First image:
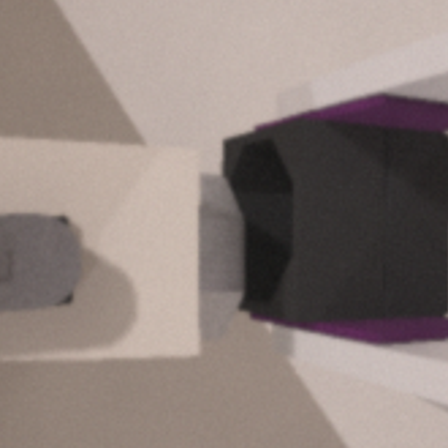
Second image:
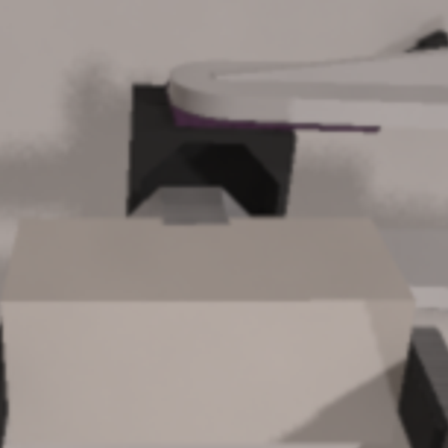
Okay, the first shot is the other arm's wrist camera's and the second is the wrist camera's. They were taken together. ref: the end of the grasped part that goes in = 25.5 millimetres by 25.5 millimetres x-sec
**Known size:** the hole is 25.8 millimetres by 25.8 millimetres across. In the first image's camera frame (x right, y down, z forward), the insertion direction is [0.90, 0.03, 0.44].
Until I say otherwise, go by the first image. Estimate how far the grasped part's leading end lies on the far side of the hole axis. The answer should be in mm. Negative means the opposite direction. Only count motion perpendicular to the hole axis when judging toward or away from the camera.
+4

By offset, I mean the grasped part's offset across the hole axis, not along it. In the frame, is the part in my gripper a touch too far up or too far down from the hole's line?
down

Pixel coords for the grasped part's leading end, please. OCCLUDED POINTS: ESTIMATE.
[213, 257]

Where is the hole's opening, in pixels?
[255, 221]

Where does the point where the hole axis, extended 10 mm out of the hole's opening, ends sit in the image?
[197, 219]

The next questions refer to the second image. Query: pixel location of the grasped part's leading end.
[187, 248]

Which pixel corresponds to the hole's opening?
[208, 207]

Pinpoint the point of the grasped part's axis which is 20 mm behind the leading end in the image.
[195, 302]

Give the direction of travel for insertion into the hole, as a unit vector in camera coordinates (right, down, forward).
[0.00, -0.49, 0.87]

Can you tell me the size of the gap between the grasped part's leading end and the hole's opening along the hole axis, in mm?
6

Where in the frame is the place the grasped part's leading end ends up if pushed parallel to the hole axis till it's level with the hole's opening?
[185, 235]

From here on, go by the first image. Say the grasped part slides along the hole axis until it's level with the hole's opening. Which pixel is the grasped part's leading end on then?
[245, 257]

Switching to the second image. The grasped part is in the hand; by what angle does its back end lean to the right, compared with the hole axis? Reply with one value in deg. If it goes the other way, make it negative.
0

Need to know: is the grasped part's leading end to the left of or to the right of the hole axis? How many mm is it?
5 mm left
